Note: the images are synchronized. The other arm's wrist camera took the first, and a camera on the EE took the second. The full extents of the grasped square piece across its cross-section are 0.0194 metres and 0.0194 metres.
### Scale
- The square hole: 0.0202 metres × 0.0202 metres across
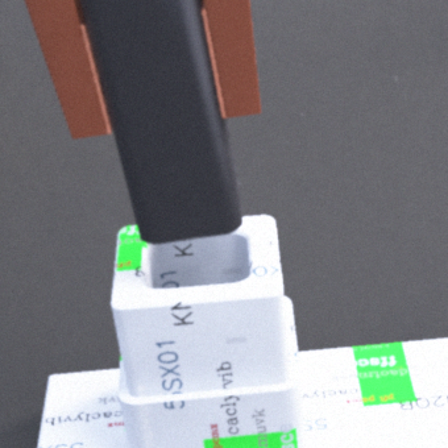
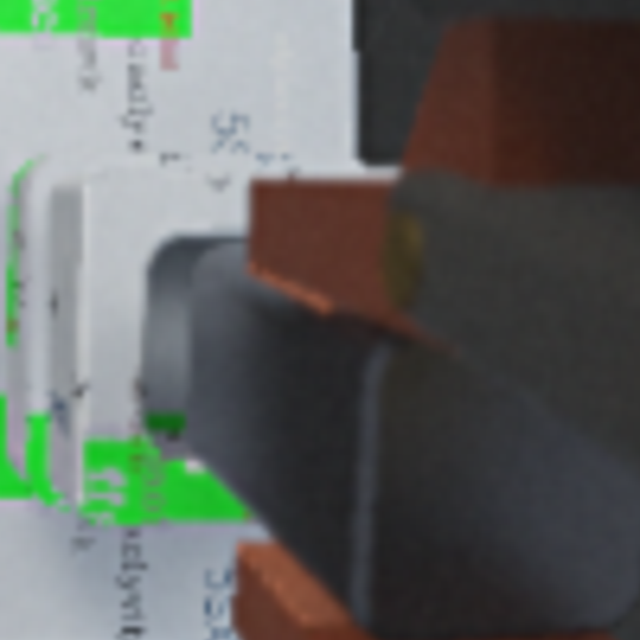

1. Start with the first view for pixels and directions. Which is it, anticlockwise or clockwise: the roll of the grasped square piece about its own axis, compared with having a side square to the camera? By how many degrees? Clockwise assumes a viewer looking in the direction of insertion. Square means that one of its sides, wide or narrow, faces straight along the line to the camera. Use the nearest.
clockwise, 6°
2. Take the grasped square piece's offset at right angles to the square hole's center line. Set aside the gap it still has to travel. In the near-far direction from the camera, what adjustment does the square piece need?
Move it farther from the camera.
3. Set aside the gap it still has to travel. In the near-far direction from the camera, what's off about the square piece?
It's too near the camera.
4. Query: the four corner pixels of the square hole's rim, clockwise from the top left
(146, 237), (246, 229), (250, 280), (143, 289)
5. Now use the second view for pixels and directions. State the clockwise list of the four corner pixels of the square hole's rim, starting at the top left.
(147, 236), (364, 235), (360, 457), (144, 463)
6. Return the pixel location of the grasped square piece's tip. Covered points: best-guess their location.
(297, 356)
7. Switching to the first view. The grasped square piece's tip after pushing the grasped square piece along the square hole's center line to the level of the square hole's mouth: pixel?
(198, 260)
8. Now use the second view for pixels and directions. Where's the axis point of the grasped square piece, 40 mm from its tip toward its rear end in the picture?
(464, 456)
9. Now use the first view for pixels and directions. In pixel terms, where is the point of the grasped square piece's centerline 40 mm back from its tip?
(147, 11)
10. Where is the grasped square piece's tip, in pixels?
(192, 216)
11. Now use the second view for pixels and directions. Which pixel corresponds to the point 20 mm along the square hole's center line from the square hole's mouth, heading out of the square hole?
(320, 369)
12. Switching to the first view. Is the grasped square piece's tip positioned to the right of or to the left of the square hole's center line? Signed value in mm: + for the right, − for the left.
+0.1
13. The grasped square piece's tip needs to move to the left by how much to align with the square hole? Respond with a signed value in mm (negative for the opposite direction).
+0.1
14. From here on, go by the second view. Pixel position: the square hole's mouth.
(256, 348)
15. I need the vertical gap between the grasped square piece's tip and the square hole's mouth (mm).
9.7 mm
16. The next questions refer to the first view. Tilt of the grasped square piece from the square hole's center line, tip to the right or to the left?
right
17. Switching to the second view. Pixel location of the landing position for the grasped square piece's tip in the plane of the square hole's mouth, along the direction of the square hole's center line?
(268, 346)
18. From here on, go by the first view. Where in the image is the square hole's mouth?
(197, 258)
